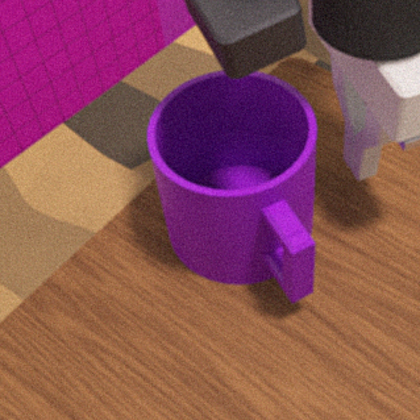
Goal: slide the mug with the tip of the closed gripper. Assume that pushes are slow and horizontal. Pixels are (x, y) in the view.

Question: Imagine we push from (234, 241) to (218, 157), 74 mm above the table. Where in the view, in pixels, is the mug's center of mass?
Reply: (242, 194)

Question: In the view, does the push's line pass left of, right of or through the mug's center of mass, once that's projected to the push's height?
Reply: Left of it

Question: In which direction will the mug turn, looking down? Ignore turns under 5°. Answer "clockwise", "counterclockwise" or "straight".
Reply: clockwise
